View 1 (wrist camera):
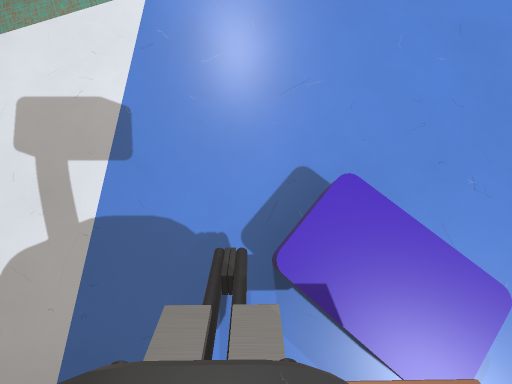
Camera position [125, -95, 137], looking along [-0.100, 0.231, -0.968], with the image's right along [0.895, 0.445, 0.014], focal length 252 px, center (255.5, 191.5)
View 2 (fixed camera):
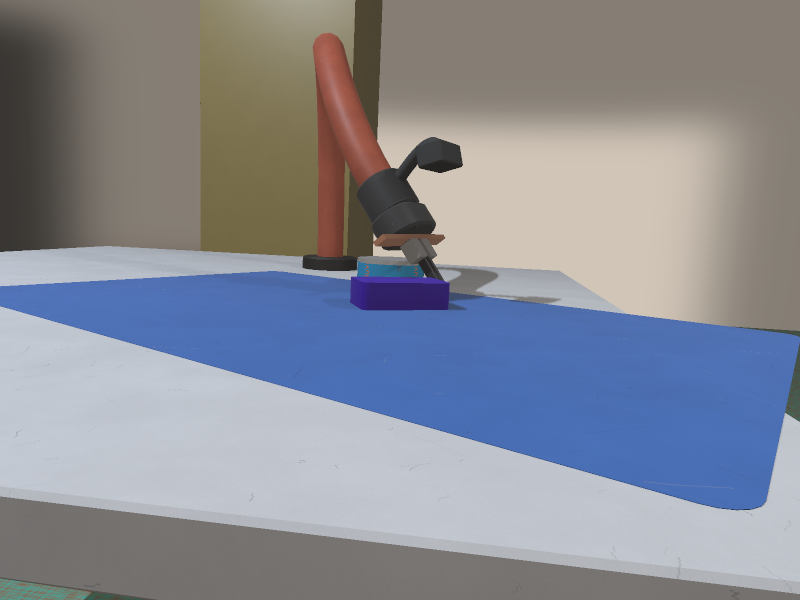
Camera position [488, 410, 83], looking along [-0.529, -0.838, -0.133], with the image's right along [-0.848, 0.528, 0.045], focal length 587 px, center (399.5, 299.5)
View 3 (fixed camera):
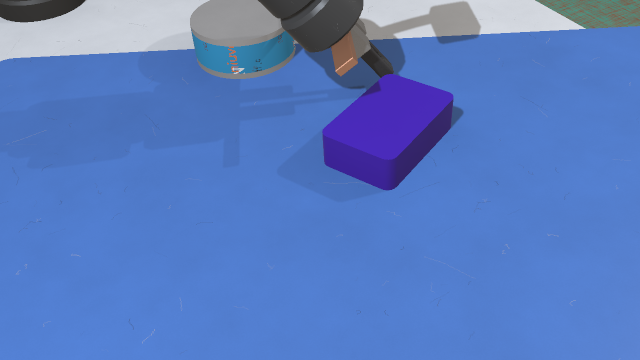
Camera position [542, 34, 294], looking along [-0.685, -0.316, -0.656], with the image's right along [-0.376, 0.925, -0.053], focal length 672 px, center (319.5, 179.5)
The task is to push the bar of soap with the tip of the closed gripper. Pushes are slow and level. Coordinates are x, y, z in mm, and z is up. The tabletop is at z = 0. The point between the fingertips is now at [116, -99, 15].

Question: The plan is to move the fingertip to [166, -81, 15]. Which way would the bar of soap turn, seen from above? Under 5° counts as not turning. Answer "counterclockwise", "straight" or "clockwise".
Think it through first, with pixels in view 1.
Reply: The push goes from [231, 256] to [343, 271].
In view 1, it goes mostly right.
The center of mass is at [377, 276].
The push's line passes through the center of mass.
Pushing right, through the center of mass, slides it with almost no turn.
Answer: straight

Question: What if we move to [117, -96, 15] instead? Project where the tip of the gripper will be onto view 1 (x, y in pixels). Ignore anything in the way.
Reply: [234, 252]

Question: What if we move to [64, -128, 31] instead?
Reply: [79, 263]

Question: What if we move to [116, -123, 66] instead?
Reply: [170, 343]
